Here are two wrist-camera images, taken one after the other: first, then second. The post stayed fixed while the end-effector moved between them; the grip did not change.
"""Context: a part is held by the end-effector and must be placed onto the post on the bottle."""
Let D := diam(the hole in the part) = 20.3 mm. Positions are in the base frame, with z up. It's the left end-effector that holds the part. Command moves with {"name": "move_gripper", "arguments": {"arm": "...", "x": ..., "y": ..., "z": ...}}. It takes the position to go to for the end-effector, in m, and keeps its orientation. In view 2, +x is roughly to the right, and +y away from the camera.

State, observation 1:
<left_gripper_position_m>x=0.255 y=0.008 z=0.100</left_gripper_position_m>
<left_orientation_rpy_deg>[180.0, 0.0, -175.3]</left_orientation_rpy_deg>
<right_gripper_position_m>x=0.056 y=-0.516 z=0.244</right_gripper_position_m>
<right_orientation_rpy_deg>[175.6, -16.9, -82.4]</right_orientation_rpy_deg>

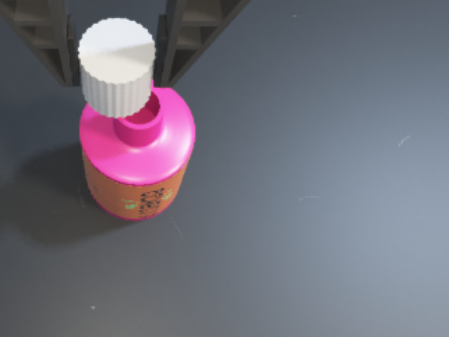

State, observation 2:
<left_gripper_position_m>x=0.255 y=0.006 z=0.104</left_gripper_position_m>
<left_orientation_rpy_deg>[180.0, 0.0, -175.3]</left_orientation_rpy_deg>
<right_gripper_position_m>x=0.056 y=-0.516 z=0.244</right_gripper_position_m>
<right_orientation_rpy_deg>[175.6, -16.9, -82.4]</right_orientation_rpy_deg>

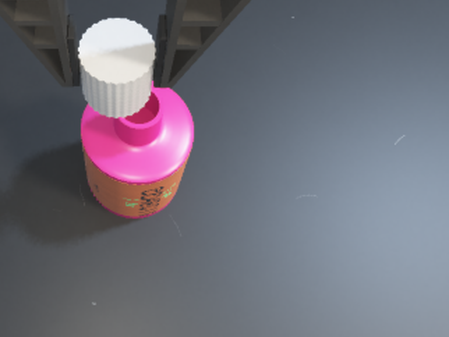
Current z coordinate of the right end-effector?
0.244 m
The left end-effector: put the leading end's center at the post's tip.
{"name": "move_gripper", "arguments": {"arm": "left", "x": 0.263, "y": 0.007, "z": 0.089}}
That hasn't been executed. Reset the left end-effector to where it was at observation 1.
{"name": "move_gripper", "arguments": {"arm": "left", "x": 0.255, "y": 0.008, "z": 0.100}}
